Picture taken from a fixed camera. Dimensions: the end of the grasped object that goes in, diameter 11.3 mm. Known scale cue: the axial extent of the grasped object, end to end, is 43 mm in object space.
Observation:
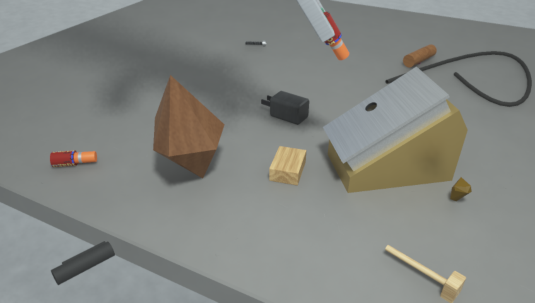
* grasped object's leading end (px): (343, 56)
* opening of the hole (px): (371, 106)
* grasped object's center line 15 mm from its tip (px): (336, 43)
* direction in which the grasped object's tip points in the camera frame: [0.54, 0.63, 0.55]
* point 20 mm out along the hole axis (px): (362, 92)
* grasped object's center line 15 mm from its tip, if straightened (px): (336, 43)
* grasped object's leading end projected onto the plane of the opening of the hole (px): (372, 106)
